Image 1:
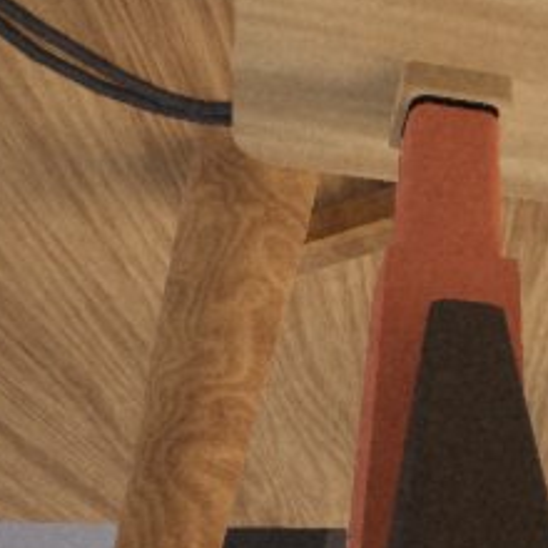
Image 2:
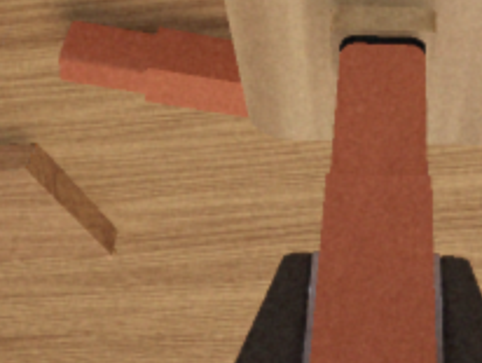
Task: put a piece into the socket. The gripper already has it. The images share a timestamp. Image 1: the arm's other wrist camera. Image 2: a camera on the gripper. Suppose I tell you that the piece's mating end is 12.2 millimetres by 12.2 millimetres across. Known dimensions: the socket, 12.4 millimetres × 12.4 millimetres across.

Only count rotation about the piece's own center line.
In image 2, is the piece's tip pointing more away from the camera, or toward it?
Away
